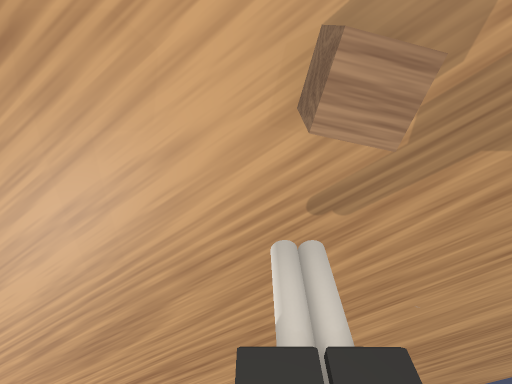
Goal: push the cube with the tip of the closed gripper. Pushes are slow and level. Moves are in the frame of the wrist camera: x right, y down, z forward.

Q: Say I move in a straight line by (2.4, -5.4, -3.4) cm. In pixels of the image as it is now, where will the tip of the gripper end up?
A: (396, 87)

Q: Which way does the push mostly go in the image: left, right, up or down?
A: up

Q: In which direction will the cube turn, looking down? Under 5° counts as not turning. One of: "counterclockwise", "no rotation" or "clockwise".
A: counterclockwise
